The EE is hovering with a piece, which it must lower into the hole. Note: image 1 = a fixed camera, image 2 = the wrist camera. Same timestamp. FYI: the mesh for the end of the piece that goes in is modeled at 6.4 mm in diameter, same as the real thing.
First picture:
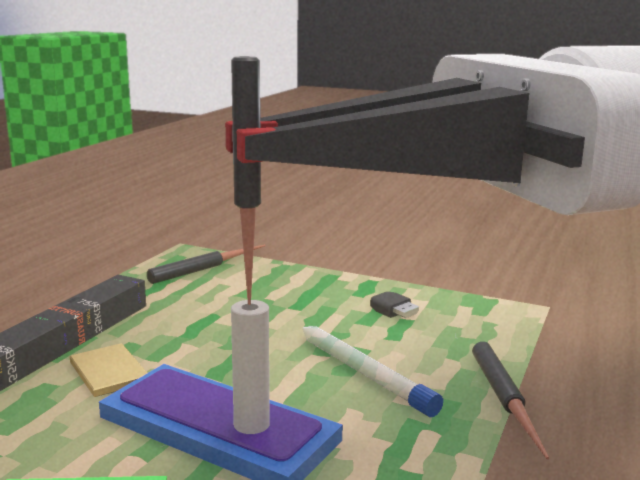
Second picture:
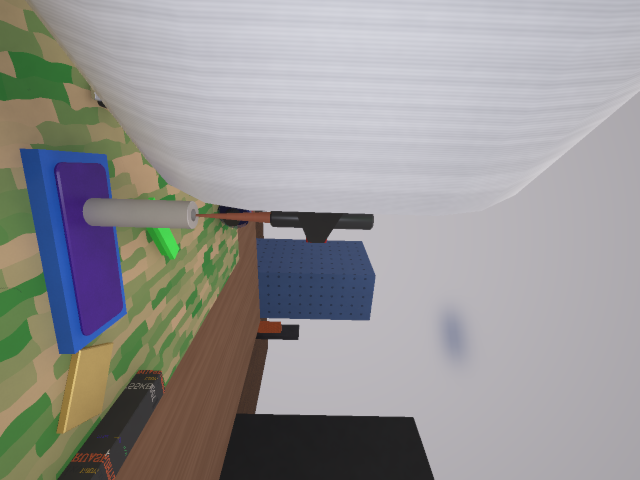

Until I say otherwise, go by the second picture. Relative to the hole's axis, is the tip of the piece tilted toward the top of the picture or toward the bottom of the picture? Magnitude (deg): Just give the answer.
0°
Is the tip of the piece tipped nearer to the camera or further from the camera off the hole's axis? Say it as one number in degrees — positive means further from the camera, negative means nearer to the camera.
0
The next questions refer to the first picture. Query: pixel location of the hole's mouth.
[249, 306]
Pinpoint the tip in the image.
[249, 304]
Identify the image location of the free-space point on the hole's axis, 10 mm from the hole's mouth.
[249, 284]
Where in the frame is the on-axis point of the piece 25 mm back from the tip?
[248, 246]
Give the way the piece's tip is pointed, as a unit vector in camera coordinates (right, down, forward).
[-0.01, 0.95, 0.30]
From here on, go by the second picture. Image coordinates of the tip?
[195, 215]
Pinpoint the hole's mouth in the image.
[193, 215]
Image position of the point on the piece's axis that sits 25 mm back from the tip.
[240, 216]
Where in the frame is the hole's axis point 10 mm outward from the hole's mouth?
[211, 215]
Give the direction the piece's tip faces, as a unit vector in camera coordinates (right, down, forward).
[-1.00, -0.03, -0.02]
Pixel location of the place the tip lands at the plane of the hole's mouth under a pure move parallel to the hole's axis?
[193, 215]
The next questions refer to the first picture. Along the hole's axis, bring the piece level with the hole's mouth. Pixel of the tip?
[249, 306]
